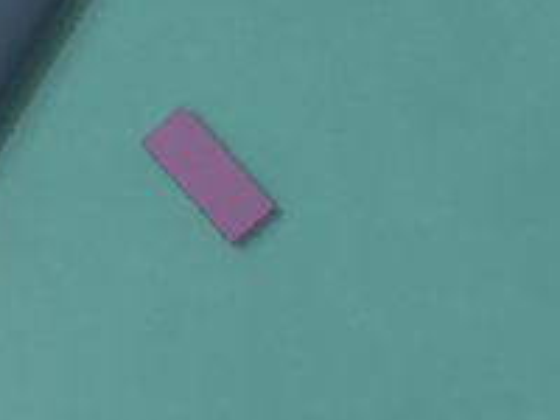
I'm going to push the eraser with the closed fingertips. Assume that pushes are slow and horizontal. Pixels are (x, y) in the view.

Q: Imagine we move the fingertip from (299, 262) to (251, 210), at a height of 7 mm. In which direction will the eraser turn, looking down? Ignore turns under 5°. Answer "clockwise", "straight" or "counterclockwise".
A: straight
